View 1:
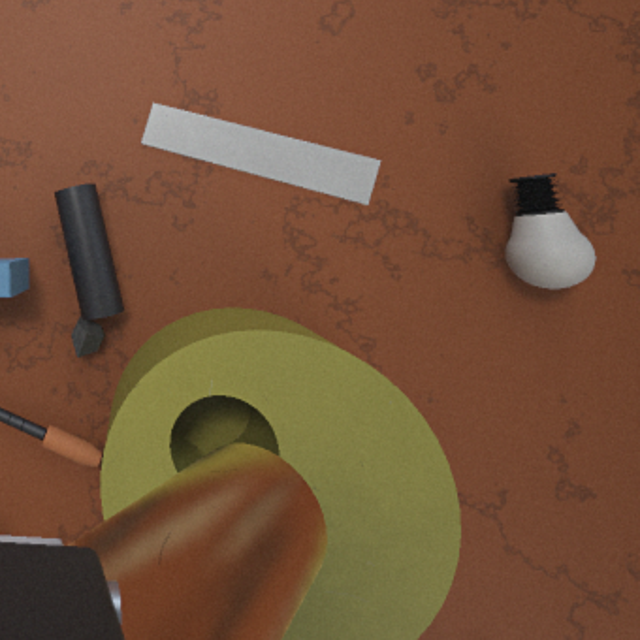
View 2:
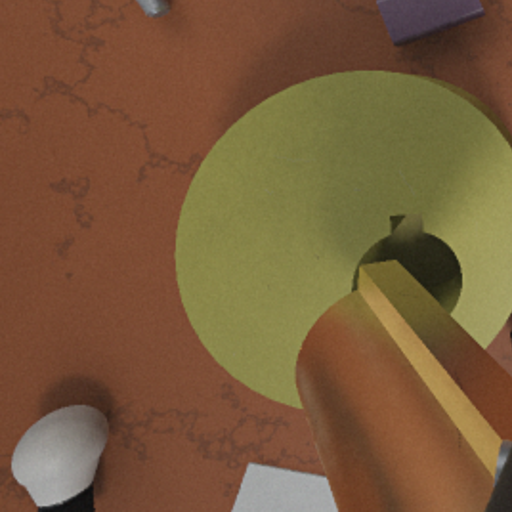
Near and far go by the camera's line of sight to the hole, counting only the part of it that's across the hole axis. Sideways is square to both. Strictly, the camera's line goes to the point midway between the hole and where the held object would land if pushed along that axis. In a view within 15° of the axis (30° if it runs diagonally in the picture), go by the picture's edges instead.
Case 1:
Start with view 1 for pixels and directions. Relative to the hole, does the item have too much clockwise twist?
Yes.

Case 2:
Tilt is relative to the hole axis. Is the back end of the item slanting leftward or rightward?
It slants leftward.

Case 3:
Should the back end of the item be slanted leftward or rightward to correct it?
It should be slanted rightward.

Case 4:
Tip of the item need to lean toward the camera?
Yes

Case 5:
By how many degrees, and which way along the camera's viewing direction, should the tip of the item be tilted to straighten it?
14° toward the camera

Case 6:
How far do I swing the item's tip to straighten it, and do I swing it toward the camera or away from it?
14°, toward the camera

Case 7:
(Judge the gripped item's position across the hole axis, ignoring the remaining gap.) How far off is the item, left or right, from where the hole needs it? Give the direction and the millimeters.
1.7 mm right

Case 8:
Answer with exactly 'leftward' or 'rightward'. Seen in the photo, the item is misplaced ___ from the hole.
rightward

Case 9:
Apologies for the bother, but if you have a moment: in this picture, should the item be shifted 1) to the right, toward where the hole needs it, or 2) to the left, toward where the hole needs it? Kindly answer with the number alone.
2
